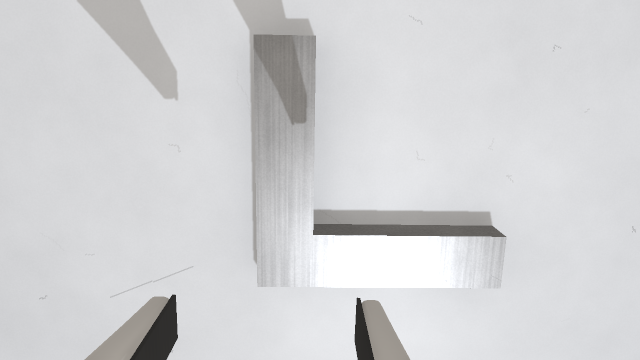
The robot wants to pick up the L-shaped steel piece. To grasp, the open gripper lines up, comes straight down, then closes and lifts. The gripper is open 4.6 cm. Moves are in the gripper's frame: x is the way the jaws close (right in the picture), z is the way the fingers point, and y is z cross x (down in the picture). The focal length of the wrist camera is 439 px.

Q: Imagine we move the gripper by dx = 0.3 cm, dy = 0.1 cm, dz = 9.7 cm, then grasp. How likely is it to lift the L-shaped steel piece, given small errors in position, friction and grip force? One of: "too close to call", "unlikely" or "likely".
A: too close to call

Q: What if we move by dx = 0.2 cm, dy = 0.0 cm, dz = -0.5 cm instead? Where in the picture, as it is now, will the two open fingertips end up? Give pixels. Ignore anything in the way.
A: (178, 326) and (363, 328)

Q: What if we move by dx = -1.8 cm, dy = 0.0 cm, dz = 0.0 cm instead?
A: (107, 315) and (287, 318)

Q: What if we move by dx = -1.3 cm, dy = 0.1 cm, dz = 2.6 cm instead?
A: (161, 275) and (307, 278)

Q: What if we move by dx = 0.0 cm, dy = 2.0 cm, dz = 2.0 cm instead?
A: (199, 340) and (346, 342)
